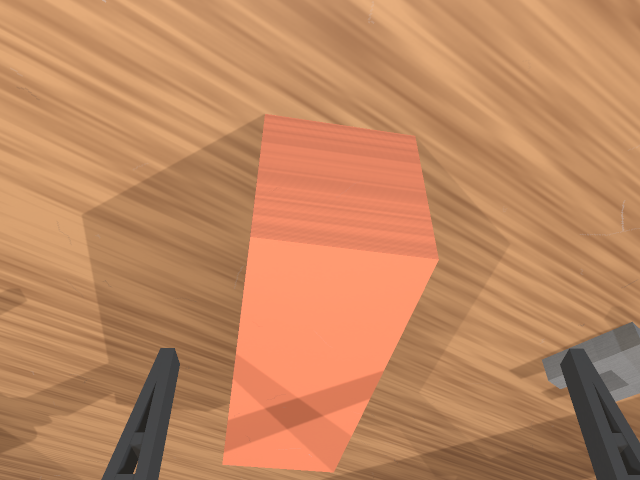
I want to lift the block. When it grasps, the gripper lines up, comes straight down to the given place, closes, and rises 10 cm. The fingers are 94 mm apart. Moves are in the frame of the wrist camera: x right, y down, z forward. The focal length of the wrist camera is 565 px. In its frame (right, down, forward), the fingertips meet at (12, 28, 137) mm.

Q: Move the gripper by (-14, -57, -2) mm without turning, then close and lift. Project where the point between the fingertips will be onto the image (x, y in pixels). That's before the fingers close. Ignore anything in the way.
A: (315, 118)

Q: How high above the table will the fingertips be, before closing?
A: 16 mm

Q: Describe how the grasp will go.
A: The fingers miss it, and close on air.

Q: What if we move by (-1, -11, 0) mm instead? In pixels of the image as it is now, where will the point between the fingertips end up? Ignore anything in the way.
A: (368, 312)

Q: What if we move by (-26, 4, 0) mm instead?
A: (265, 374)

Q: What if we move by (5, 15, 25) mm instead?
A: (381, 391)

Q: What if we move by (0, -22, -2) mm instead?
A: (371, 267)

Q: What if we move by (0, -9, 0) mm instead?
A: (370, 317)
